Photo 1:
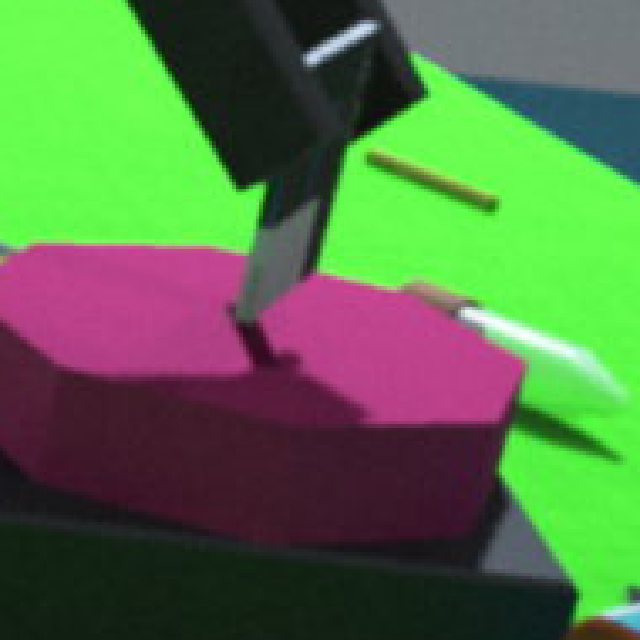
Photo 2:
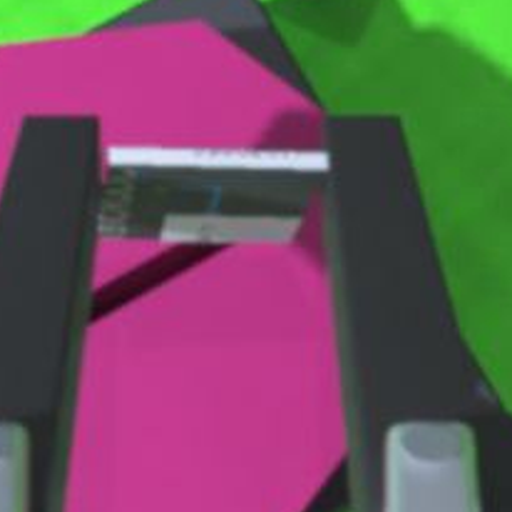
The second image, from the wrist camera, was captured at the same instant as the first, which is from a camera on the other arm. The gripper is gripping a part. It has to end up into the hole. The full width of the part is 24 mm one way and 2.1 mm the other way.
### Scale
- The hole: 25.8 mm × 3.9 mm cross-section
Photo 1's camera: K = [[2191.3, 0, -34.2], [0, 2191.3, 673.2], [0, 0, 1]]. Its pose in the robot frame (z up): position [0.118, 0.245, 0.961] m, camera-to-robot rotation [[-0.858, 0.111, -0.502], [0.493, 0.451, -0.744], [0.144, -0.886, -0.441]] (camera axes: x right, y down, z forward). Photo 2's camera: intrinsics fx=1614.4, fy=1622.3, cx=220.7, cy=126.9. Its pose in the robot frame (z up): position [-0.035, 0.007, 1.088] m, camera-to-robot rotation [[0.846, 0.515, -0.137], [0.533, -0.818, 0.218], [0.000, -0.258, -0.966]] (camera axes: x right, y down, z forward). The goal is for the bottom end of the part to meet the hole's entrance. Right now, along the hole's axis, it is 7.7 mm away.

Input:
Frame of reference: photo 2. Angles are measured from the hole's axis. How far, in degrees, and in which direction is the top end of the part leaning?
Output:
6° to the right

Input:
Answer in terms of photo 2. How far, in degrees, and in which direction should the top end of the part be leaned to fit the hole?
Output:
6° to the left

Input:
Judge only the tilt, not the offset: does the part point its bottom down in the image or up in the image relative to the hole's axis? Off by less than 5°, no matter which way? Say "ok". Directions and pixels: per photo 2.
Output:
ok

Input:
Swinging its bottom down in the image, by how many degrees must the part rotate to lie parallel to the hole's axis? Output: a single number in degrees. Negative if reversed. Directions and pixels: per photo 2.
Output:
-3

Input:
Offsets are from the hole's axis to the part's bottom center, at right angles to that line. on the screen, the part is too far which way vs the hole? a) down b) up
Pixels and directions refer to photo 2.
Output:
b

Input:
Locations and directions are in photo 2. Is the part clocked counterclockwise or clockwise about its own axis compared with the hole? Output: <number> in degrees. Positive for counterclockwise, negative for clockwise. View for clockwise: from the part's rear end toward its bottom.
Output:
-30

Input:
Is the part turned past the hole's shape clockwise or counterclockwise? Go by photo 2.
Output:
clockwise
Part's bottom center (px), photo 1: [276, 294]
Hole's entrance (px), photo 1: [252, 335]
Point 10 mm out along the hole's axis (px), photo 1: [268, 261]
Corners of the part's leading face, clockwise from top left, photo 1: [232, 319], [303, 265], [318, 270], [248, 325]
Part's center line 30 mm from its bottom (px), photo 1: [334, 59]
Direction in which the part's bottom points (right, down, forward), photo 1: [-0.15, 0.83, 0.54]
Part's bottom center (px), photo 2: [194, 233]
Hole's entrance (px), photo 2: [153, 273]
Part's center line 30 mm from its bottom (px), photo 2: [217, 163]
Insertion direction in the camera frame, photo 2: [0.00, 0.26, 0.97]
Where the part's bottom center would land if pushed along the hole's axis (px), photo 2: [195, 244]
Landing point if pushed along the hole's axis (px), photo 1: [264, 352]
